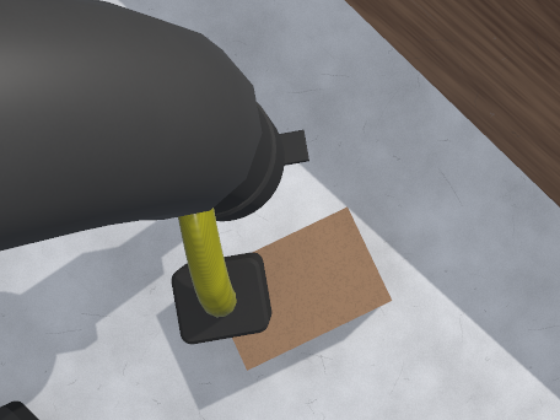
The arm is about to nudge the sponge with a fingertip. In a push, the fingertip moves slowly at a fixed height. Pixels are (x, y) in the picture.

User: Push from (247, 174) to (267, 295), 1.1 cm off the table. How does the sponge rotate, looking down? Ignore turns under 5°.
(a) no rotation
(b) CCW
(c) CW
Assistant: b

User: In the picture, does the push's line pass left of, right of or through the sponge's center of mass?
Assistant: Left of it

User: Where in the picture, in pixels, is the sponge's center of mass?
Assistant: (299, 286)
